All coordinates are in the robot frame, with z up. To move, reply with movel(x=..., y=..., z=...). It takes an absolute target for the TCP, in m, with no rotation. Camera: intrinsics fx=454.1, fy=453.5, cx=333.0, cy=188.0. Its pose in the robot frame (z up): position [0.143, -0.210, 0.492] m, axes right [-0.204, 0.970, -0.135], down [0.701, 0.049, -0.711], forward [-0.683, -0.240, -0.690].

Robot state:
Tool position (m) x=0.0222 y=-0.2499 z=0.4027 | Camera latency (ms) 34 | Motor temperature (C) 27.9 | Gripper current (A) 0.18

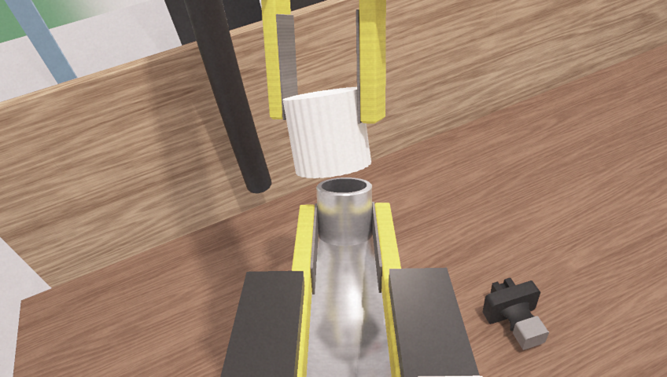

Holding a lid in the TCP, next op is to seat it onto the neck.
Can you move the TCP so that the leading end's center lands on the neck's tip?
movel(x=0.0262, y=-0.2459, z=0.3981)
